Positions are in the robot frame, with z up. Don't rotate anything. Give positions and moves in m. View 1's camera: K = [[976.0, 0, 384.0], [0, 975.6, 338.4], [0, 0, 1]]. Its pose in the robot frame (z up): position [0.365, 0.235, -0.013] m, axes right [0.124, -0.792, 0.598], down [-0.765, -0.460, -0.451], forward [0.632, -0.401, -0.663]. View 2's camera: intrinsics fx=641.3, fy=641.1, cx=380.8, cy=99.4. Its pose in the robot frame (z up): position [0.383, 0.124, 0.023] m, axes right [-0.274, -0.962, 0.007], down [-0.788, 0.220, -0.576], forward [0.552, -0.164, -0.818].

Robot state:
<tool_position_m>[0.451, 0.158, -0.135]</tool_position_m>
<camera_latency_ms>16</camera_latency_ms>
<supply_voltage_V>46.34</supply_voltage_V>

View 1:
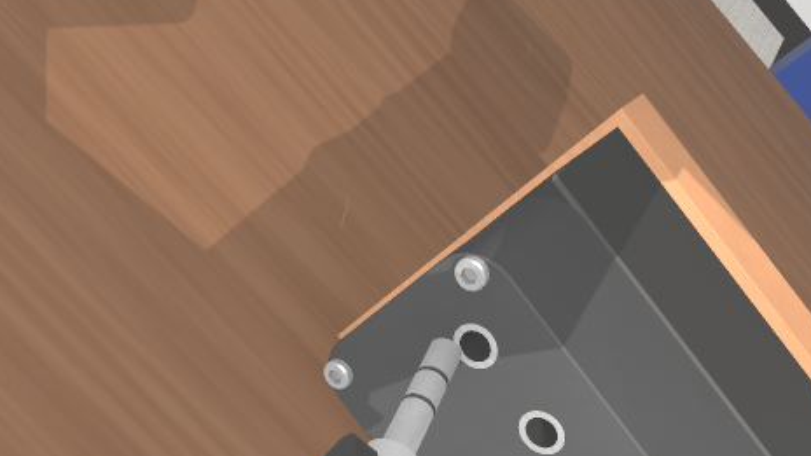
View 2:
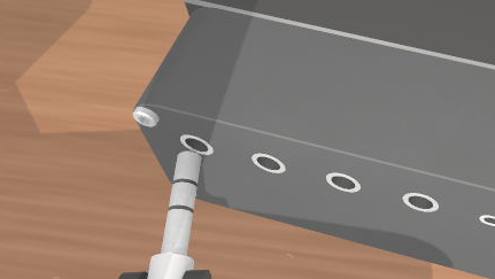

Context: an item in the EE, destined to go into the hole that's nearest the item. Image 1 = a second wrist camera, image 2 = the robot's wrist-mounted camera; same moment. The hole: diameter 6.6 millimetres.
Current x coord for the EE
0.451

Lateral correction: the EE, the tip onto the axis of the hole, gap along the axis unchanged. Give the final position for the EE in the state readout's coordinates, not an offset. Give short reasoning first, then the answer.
Now at [0.451, 0.158, -0.135]
Move by [-0.002, -0.002, 0.005]
x: 0.451 - 0.002 = 0.449
y: 0.158 - 0.002 = 0.156
z: -0.135 + 0.005 = -0.130
Final answer: [0.449, 0.156, -0.130]
